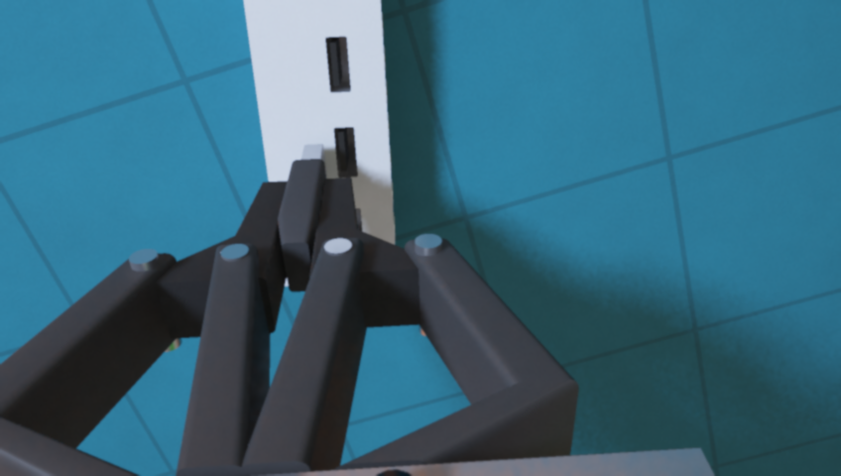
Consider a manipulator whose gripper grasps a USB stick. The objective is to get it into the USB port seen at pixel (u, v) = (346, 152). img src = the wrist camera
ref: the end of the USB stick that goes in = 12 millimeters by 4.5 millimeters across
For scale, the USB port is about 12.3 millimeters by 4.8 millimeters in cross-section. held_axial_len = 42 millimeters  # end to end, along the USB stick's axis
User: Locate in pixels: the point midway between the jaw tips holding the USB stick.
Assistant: [310, 204]
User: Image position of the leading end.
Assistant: [316, 167]
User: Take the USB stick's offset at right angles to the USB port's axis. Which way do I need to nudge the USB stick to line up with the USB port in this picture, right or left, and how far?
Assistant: Right, 5.8 mm
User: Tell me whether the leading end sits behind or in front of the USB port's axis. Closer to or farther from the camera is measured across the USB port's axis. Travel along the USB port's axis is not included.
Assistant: Behind
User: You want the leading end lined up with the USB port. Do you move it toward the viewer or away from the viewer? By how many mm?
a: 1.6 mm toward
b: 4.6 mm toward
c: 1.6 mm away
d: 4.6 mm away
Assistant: b
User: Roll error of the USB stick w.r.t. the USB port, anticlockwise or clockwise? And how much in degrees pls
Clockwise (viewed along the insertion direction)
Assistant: 0°
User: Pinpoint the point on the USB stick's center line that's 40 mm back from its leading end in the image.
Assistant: [299, 262]
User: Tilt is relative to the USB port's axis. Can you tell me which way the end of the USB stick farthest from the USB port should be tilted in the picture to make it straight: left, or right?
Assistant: Left
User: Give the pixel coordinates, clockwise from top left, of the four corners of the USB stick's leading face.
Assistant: [303, 144], [323, 143], [328, 189], [310, 190]
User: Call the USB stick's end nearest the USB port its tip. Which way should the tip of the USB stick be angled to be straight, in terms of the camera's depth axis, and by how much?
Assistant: Away from the camera, 7°
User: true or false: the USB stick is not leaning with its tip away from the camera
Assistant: true
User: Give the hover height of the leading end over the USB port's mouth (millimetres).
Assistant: 2.0 mm
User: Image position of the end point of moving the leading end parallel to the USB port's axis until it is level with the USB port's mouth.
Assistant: [317, 164]
